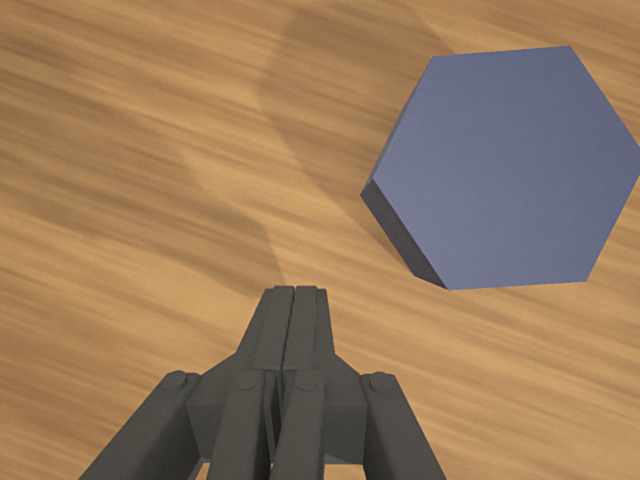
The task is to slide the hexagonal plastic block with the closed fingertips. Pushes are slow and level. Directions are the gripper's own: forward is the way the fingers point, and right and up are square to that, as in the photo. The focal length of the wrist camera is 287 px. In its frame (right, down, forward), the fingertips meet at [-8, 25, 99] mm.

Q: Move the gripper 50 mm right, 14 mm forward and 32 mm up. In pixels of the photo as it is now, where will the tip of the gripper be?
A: [441, 209]

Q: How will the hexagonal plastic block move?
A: It slides along with almost no turn.

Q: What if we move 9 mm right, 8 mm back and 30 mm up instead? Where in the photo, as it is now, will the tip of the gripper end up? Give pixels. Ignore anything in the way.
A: [320, 241]

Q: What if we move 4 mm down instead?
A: [297, 320]

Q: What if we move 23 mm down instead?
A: [299, 361]

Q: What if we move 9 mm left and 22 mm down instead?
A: [274, 359]

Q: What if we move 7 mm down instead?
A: [297, 329]

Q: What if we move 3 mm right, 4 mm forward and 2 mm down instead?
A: [306, 309]

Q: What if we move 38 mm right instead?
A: [406, 312]
